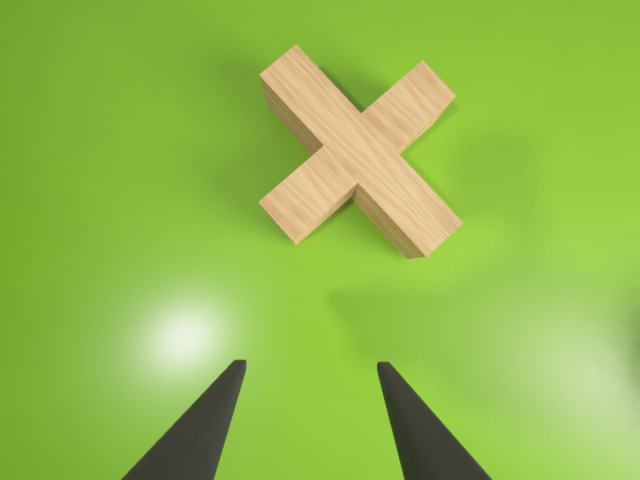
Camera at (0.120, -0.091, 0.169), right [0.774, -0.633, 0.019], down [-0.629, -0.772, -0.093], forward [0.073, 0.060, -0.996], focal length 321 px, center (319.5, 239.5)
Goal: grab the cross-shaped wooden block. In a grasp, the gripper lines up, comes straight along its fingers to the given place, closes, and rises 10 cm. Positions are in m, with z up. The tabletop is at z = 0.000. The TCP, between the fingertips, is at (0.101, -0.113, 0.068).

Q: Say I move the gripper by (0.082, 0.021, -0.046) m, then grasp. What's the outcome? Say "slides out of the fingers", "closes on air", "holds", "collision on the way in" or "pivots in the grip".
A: collision on the way in

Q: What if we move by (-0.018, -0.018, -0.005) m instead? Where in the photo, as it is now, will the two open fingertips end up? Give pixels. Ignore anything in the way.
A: (241, 443) and (368, 444)

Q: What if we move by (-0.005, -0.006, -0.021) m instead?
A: (259, 368) and (367, 370)

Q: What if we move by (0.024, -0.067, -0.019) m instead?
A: (426, 452) and (537, 453)

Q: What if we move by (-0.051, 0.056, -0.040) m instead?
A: (90, 310) and (184, 312)

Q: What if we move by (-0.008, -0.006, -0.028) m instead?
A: (255, 369) and (357, 371)

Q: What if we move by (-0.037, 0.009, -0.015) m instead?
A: (156, 400) and (272, 402)
